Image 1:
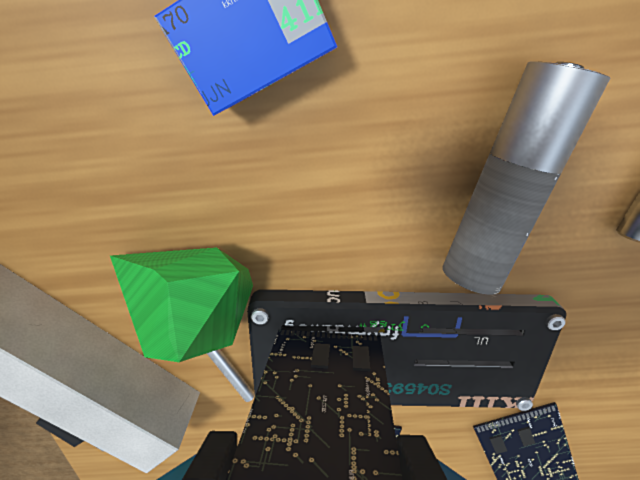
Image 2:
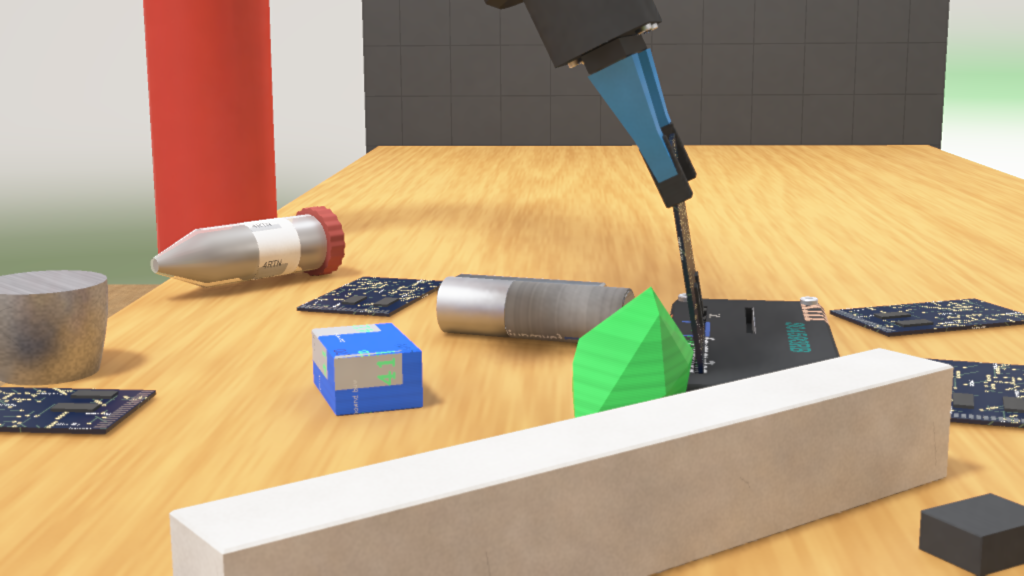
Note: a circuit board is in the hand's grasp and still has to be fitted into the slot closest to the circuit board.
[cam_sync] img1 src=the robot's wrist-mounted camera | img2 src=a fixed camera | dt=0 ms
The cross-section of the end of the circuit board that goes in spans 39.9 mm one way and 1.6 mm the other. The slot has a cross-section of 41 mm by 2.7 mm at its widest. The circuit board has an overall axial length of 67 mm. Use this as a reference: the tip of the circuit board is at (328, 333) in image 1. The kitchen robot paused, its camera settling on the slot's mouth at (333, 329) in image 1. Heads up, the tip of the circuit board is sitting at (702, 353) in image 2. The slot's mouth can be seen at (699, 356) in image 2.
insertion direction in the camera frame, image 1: [0.01, -0.44, 0.90]
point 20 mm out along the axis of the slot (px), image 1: (334, 367)
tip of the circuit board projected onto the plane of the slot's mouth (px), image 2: (702, 358)
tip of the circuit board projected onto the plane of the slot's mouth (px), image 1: (328, 331)
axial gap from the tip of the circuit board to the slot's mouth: 2 mm

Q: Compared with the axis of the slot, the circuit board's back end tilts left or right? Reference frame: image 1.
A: left

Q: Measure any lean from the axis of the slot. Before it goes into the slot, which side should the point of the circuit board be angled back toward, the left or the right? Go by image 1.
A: It should be angled back toward the left.
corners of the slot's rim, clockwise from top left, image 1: (281, 325), (385, 327), (384, 333), (281, 331)
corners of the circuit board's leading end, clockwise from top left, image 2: (700, 334), (705, 334), (704, 373), (698, 374)
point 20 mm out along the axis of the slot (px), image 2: (700, 294)
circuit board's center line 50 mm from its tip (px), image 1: (319, 435)

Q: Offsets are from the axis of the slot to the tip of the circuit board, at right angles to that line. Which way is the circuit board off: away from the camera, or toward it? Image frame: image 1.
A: away

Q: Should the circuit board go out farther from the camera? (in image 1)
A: No

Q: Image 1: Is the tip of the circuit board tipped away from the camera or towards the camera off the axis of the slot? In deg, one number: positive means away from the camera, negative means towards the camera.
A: 10

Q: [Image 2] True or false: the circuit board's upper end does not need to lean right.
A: false

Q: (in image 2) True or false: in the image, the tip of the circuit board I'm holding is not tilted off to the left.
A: True
